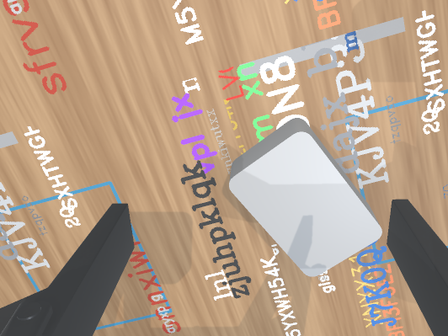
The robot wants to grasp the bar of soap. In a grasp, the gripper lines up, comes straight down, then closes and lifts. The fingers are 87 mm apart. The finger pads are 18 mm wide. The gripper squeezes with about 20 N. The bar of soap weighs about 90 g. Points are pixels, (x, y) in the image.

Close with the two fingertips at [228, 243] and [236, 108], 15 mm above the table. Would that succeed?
No
